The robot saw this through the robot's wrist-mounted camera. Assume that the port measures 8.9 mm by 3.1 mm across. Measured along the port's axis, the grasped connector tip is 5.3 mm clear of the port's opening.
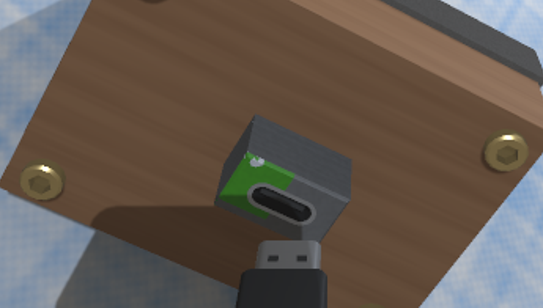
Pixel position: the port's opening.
(281, 204)
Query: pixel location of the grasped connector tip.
(290, 246)
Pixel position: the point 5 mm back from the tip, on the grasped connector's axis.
(286, 276)
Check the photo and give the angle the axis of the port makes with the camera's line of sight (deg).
42
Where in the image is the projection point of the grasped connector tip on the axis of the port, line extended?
(277, 232)
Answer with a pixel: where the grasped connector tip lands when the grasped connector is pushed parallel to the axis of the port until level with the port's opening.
(293, 217)
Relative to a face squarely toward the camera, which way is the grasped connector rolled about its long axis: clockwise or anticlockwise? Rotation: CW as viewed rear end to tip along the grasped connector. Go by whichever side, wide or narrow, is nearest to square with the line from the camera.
anticlockwise
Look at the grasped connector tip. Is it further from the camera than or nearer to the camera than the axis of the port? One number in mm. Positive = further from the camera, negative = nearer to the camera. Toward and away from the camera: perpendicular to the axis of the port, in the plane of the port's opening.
2
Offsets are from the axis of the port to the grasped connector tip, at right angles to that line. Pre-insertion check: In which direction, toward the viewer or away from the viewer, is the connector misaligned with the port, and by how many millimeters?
Away from the viewer, 2 mm
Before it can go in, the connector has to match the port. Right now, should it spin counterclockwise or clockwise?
clockwise
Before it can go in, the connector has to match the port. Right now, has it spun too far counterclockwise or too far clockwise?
counterclockwise
